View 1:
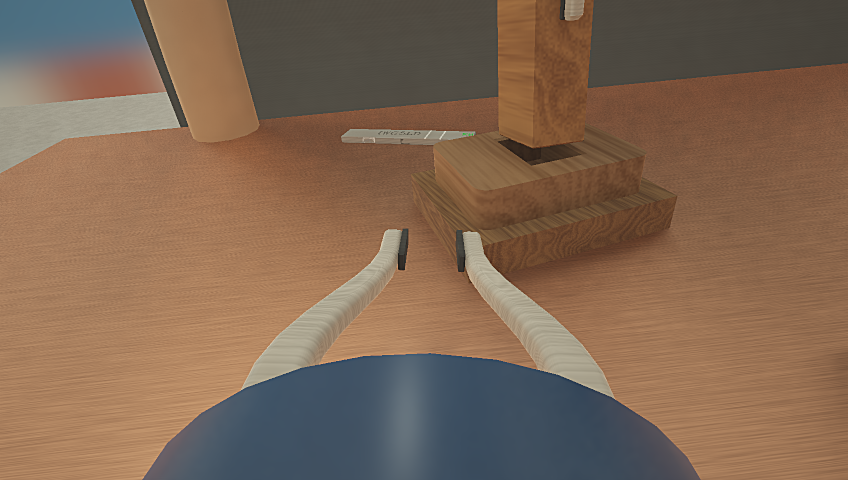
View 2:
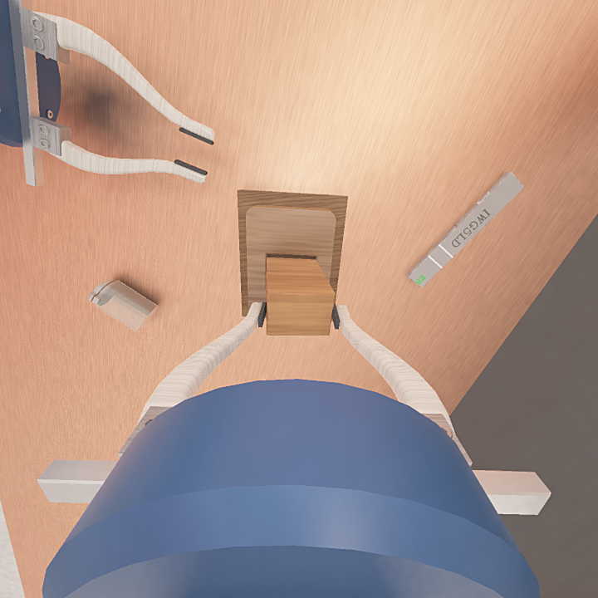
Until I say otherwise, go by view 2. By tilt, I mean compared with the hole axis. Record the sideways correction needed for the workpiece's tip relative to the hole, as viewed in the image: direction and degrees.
Right, 7.5°
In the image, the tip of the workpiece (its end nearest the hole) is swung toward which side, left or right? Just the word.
left
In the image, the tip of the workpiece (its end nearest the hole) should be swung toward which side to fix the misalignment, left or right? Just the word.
right
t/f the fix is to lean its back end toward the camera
true
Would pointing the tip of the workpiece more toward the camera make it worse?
Yes
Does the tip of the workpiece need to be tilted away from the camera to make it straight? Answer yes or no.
yes
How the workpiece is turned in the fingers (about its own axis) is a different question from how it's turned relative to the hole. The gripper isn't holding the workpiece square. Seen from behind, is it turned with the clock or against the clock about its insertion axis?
It's turned with the clock.
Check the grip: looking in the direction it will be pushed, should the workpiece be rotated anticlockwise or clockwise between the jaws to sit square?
It should be rotated anticlockwise between the jaws.
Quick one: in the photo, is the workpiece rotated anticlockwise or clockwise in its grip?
It's rotated clockwise in its grip.
